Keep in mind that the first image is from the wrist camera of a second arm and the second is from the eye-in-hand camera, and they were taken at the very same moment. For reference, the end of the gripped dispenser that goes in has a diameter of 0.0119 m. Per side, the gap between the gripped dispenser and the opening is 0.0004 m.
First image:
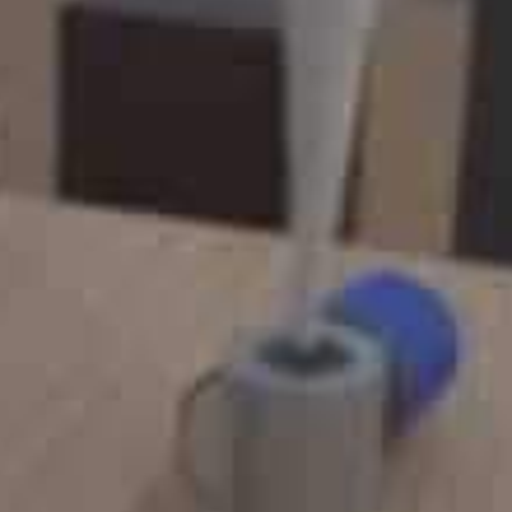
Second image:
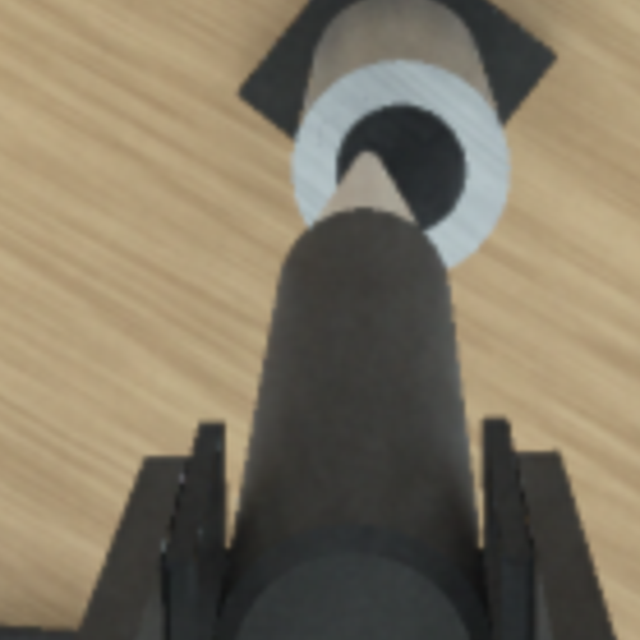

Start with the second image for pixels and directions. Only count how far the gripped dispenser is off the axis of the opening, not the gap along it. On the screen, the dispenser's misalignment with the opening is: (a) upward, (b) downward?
(a) upward

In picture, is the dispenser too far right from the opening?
No

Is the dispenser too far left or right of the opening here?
left
